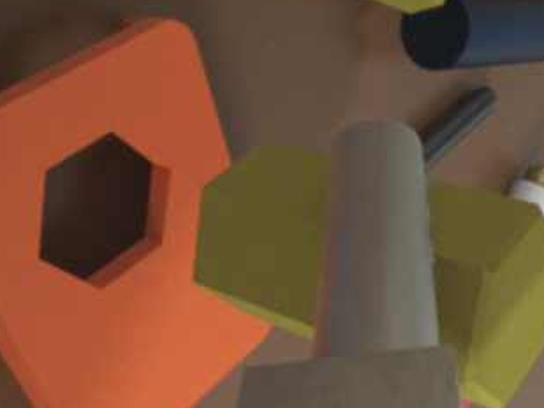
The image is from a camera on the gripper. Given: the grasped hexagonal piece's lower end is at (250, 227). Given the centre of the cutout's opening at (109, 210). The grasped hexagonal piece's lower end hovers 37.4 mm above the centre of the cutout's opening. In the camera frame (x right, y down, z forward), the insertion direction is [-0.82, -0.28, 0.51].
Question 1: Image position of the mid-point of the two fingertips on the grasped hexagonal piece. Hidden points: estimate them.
(395, 255)
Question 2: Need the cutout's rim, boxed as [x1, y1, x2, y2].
[39, 132, 170, 286]
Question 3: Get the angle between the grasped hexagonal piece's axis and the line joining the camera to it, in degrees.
49°
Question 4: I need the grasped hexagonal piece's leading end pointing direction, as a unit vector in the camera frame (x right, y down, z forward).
[-0.83, -0.25, 0.51]
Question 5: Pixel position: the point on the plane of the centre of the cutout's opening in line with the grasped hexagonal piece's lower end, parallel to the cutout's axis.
(137, 186)
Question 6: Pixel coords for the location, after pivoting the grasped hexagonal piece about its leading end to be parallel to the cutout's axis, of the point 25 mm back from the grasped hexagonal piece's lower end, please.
(340, 260)
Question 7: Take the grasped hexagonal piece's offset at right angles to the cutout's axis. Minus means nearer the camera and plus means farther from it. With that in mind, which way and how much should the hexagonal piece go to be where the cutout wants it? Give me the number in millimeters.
-5.1 mm
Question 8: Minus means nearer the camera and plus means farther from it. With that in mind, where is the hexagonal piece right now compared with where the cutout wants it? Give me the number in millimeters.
+5.1 mm
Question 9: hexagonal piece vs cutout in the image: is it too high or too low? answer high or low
high
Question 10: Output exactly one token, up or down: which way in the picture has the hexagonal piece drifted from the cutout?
up
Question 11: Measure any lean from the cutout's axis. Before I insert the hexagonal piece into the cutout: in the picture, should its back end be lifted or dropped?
Dropped
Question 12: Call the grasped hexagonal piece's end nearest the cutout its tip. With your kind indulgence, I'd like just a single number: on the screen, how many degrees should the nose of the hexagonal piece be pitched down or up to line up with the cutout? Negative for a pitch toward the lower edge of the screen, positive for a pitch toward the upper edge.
+2°
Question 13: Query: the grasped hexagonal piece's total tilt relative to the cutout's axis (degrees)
2°
